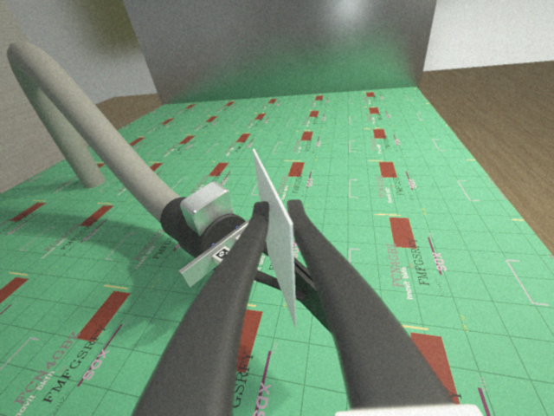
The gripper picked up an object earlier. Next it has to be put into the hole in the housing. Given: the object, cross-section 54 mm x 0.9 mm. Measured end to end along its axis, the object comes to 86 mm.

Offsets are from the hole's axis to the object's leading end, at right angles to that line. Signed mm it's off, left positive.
21.1 mm

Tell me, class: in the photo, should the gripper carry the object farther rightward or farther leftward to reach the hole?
It should carry it farther rightward.

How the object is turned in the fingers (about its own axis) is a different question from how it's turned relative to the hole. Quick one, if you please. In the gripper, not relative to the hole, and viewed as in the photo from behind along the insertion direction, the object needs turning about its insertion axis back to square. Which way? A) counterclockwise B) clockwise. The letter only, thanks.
B

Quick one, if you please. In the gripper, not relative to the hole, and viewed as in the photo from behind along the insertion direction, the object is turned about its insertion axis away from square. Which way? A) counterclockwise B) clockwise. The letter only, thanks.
A

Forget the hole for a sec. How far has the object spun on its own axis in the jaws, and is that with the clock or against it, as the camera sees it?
16 degrees against the clock

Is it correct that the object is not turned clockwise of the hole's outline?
No

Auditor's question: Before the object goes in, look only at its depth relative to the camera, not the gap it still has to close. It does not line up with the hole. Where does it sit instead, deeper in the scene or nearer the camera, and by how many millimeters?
Nearer the camera, 21.1 mm
